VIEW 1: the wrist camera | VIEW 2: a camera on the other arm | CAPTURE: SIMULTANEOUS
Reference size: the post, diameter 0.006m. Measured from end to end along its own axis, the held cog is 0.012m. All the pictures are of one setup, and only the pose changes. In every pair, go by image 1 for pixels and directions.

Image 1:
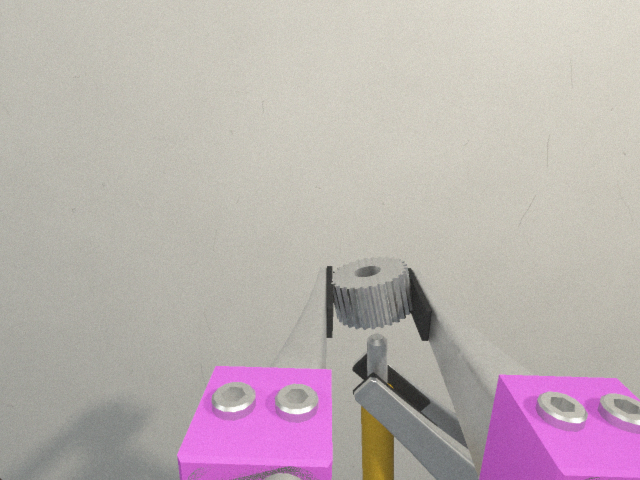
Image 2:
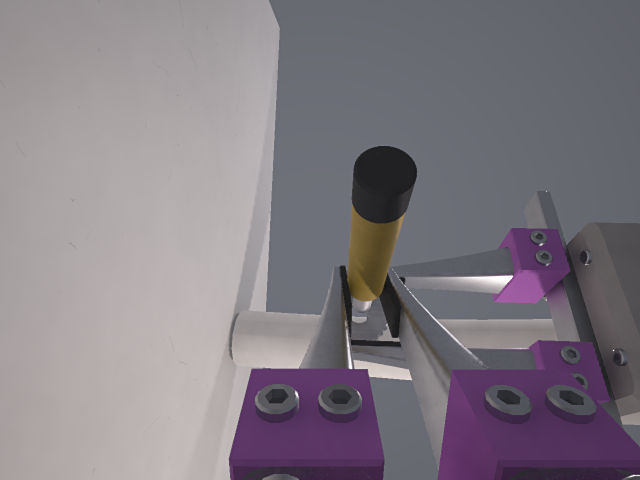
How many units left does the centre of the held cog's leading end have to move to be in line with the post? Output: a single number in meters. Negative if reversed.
-0.0006

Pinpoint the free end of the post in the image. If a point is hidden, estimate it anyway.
(376, 336)

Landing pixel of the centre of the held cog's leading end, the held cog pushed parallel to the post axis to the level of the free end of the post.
(374, 336)

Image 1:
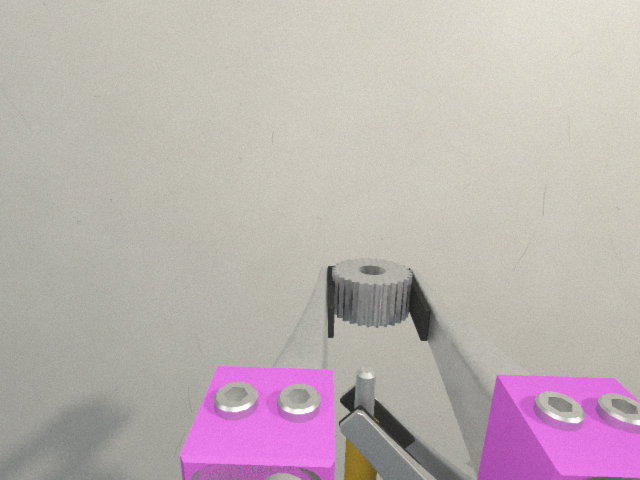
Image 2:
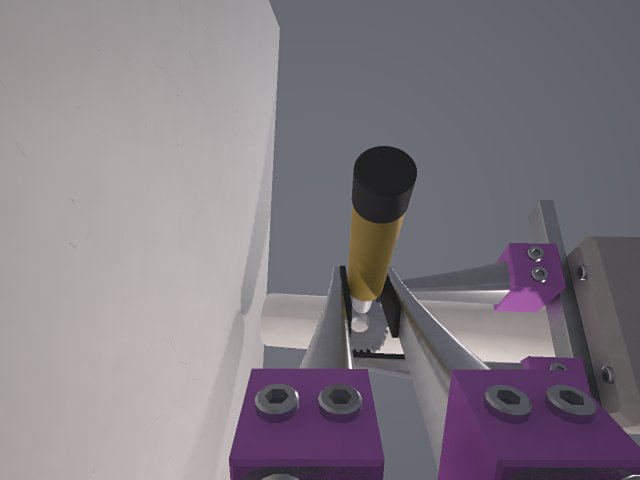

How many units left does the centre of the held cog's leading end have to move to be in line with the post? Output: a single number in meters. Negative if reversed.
-0.0001

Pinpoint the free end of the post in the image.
(366, 369)

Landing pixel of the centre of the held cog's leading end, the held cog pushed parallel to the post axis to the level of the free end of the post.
(366, 370)

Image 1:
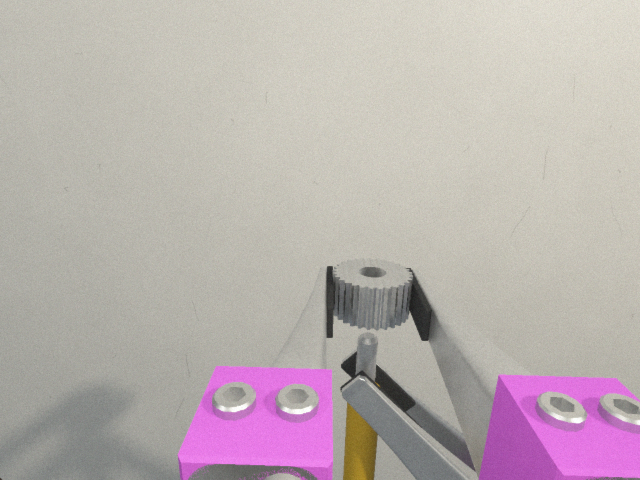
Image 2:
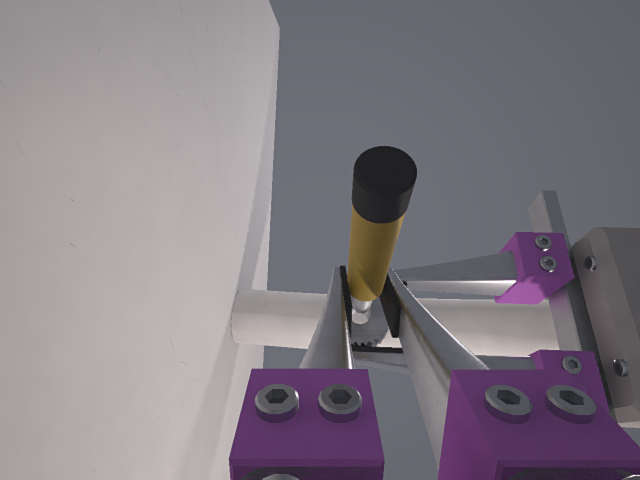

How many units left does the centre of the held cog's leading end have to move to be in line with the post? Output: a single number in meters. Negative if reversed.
0.0000

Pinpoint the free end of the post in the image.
(368, 335)

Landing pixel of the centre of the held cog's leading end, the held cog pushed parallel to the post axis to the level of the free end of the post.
(368, 335)

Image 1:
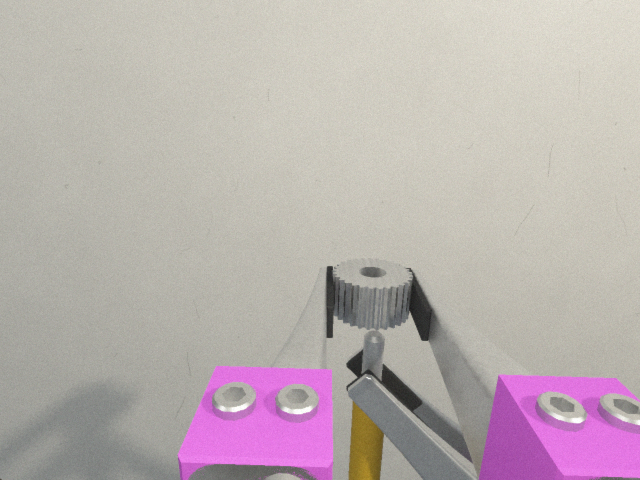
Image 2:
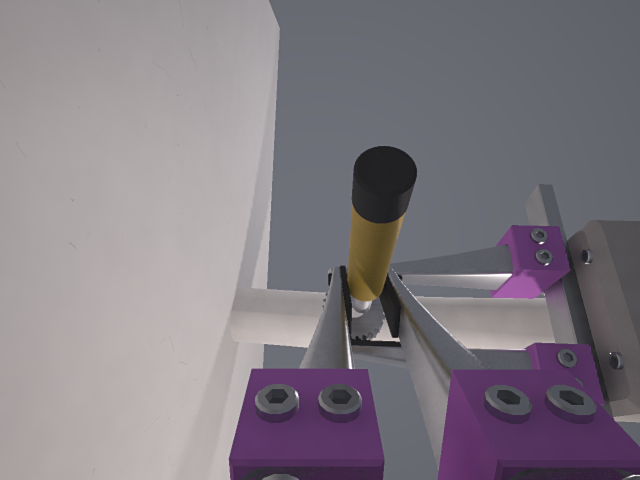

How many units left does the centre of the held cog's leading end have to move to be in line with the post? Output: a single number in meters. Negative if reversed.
-0.0018

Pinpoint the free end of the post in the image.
(374, 333)

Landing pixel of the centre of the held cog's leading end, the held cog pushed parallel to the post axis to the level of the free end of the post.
(368, 329)

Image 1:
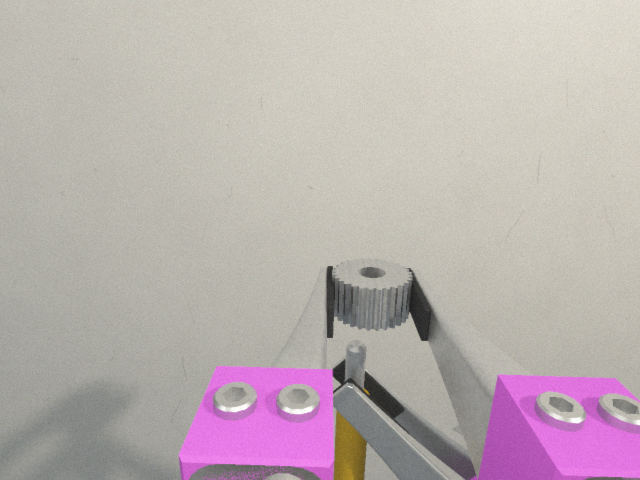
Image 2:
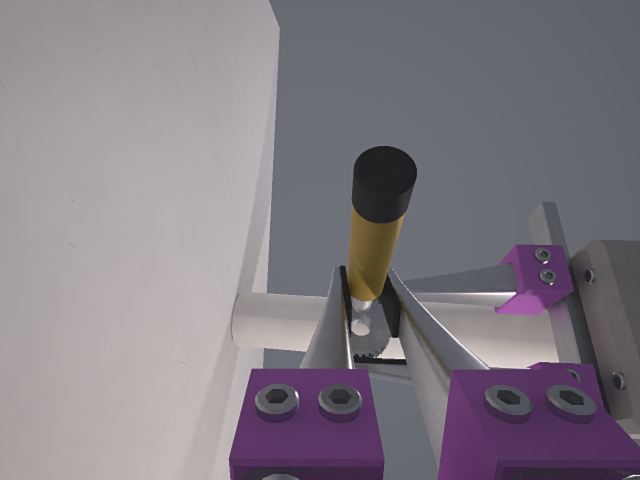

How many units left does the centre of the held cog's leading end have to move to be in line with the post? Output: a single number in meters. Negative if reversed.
0.0033

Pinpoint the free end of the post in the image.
(356, 343)

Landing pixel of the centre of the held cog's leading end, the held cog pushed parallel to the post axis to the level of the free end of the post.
(367, 344)
